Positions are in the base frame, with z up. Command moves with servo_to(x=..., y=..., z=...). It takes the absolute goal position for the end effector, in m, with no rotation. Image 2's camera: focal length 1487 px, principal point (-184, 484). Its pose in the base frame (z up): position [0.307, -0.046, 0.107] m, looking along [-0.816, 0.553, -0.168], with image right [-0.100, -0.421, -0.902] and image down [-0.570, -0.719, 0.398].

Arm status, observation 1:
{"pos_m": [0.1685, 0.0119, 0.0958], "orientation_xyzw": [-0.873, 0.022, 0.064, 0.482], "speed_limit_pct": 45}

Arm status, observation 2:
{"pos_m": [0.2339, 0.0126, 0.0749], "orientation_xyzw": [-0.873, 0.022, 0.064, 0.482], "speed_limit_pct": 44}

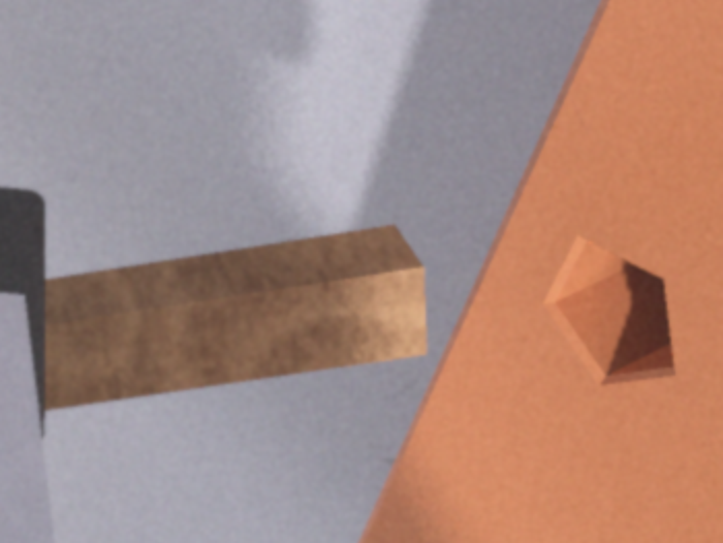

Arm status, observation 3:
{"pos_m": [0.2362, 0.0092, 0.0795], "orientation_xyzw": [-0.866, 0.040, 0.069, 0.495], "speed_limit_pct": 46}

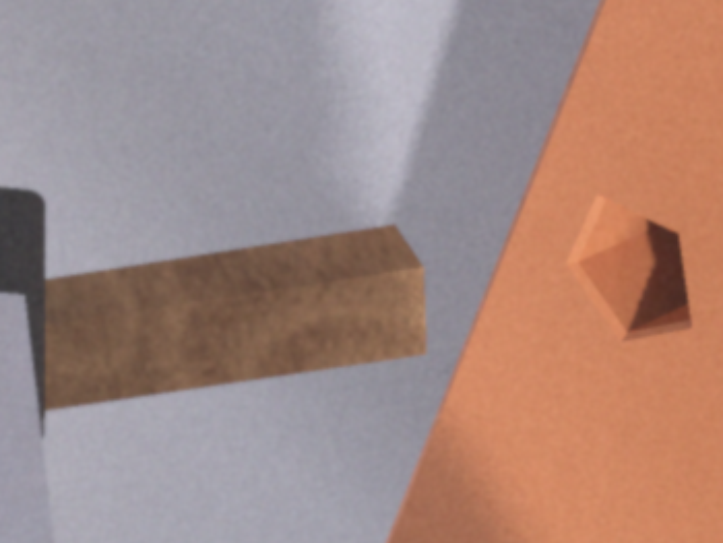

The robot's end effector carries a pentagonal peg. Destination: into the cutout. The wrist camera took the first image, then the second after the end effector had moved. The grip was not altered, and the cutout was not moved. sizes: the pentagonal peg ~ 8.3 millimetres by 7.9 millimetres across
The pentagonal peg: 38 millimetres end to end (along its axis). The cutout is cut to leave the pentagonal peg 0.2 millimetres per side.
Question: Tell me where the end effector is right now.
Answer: [0.2362, 0.0092, 0.0795]

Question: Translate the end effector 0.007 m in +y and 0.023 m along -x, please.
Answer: servo_to(x=0.2132, y=0.0162, z=0.0795)

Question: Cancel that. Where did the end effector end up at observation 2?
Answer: [0.2339, 0.0126, 0.0749]

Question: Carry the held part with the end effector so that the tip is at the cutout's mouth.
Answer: servo_to(x=0.2342, y=0.0054, z=0.0656)

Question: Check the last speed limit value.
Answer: 46%
